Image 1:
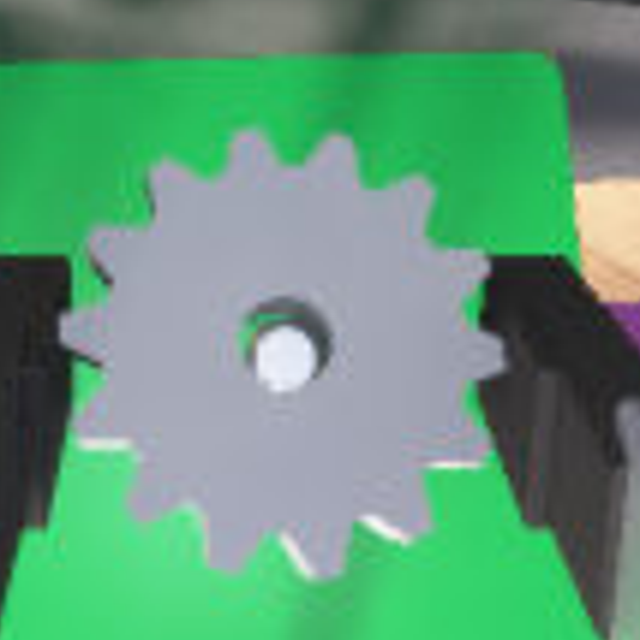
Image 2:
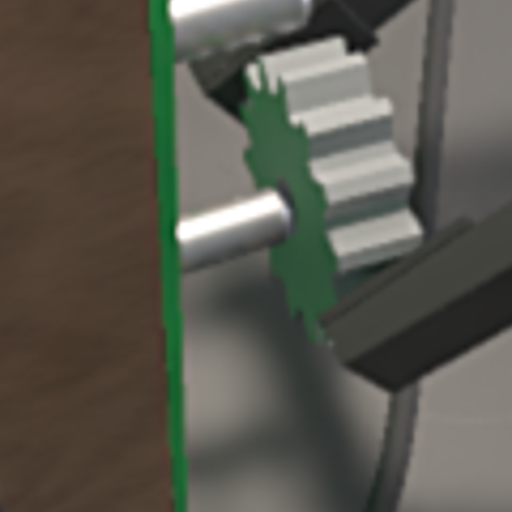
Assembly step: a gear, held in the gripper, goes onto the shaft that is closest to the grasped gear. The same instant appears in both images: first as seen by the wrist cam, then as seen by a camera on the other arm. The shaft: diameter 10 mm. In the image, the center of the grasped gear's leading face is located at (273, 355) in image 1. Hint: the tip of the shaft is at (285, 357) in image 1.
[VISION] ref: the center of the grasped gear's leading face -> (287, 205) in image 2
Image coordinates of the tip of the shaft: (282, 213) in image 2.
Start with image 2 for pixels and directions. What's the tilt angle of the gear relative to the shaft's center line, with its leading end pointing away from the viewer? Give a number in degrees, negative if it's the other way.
0

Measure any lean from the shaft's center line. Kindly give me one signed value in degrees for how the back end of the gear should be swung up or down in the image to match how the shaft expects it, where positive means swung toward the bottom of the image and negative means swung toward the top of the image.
-3°

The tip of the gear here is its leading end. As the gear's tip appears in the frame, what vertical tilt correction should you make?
Tip tilted down

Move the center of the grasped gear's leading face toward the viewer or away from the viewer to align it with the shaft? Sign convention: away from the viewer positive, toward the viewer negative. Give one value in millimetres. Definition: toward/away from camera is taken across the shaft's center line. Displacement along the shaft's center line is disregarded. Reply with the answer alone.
-1.1
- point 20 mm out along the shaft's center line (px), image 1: (297, 343)
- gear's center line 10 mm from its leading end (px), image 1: (282, 346)
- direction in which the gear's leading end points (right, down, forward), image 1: [-0.05, 0.30, 0.95]
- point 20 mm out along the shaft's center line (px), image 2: (389, 179)
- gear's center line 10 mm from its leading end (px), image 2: (341, 190)
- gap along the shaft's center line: 1.4 mm
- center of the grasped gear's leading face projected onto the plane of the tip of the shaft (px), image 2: (279, 207)
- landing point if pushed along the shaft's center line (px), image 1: (272, 356)
